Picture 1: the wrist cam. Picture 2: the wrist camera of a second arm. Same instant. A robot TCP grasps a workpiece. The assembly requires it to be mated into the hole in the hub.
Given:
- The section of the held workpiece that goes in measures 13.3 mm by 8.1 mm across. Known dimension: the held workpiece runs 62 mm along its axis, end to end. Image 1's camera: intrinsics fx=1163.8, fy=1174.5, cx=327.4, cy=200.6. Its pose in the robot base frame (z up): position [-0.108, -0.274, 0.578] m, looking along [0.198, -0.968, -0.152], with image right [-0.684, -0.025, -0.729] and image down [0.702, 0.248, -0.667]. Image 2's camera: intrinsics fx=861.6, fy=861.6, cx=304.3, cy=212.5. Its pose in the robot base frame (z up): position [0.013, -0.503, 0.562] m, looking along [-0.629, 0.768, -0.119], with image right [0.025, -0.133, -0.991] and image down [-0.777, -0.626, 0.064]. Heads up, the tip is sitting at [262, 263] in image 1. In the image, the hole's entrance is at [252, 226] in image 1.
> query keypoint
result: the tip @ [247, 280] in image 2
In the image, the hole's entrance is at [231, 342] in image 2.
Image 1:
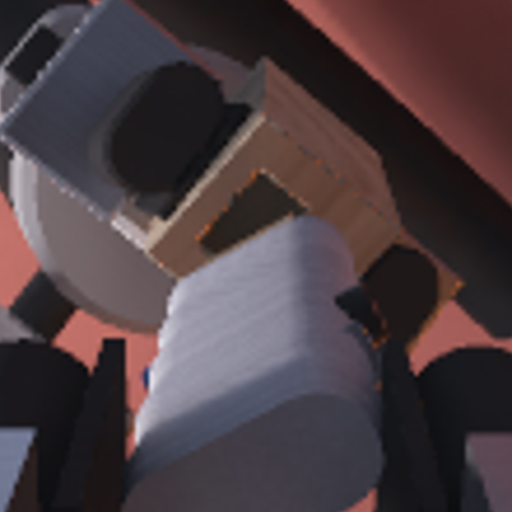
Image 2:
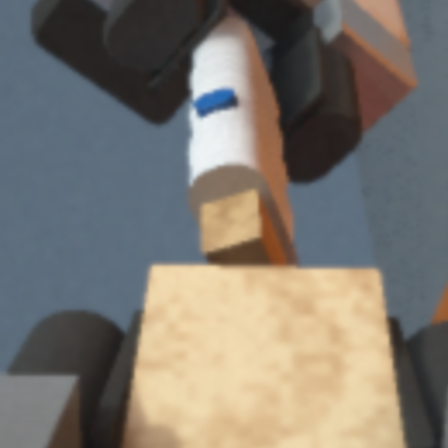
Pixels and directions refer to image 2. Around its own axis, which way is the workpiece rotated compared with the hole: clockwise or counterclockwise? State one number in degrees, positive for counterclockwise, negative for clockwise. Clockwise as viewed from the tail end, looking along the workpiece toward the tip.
-20
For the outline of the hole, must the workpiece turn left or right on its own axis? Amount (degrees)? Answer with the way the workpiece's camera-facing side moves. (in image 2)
20 deg right
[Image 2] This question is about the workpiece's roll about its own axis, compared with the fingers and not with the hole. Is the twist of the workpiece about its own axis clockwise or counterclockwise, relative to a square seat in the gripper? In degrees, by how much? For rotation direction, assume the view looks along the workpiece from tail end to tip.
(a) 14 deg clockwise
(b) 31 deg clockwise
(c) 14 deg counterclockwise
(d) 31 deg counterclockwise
d
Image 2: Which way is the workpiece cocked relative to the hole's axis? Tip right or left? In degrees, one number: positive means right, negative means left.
3
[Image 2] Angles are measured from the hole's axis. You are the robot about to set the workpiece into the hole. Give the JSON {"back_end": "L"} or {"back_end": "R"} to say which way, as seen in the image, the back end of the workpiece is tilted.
{"back_end": "L"}
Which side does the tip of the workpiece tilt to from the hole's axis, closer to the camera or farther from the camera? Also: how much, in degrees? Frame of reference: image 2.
3 deg closer
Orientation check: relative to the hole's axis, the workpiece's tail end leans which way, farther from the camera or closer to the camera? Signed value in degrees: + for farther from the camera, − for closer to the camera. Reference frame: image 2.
3
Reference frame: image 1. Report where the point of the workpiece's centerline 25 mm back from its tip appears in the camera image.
[259, 330]
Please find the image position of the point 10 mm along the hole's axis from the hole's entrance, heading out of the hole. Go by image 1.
[251, 252]
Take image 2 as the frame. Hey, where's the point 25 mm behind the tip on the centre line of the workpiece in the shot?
[241, 176]
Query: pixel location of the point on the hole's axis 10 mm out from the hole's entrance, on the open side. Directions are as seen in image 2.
[234, 285]
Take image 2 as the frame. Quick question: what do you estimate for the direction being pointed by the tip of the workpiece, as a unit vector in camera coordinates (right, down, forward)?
[0.09, 0.59, -0.80]
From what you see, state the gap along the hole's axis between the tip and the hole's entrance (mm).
11
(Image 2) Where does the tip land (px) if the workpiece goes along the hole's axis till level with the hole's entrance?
[245, 343]
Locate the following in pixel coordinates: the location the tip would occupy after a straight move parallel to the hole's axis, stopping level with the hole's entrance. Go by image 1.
[262, 233]
